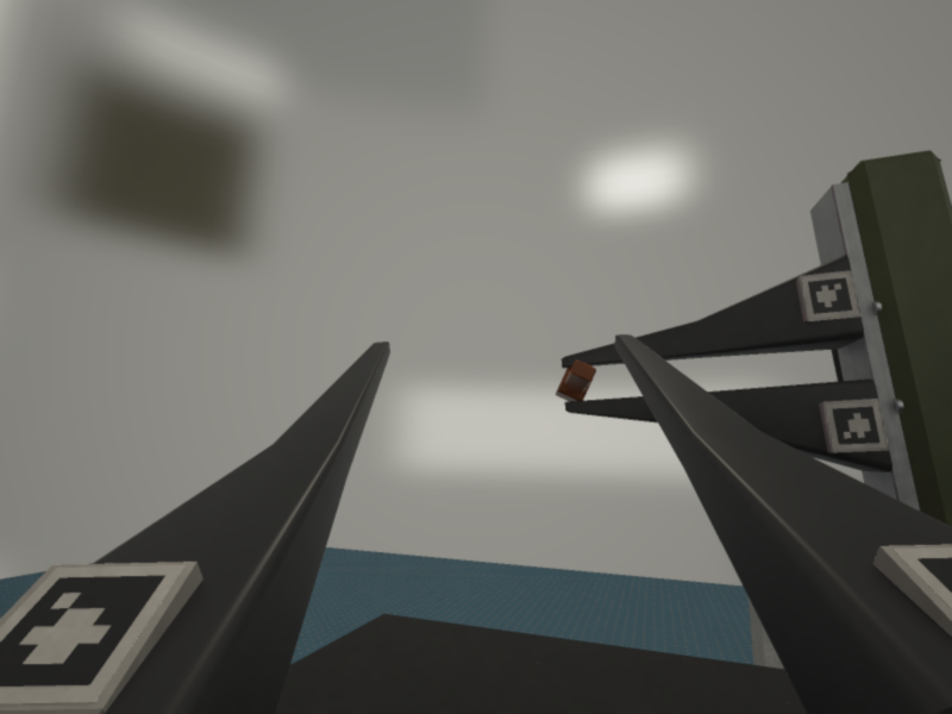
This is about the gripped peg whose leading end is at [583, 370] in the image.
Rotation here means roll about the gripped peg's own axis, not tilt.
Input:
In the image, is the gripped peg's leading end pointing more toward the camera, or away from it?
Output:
Toward

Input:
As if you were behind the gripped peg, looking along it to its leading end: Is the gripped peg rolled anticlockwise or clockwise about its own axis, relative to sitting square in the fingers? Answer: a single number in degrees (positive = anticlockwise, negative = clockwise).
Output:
+28.6

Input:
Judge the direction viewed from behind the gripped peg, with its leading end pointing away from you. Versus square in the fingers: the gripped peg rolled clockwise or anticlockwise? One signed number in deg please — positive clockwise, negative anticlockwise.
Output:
-28.6

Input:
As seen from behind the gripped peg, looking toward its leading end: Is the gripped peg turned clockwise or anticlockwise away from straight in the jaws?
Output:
Anticlockwise
